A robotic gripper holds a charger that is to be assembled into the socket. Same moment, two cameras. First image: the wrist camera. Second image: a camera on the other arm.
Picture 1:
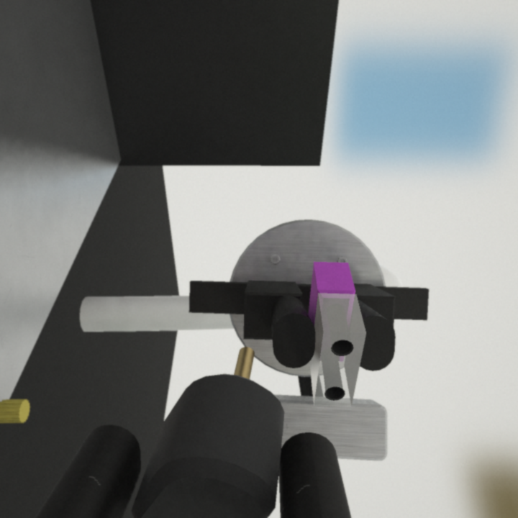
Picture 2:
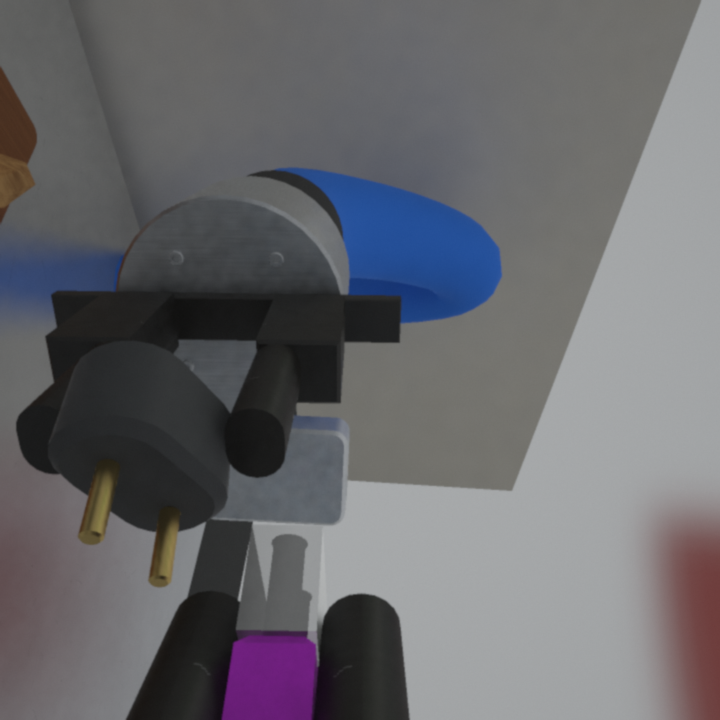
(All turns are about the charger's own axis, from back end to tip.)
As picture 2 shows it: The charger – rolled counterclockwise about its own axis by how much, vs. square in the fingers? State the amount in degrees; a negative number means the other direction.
26
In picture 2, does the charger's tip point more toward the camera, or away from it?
Toward
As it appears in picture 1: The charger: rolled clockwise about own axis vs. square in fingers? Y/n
Yes
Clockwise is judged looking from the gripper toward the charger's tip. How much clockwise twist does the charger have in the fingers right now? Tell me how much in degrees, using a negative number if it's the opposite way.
26
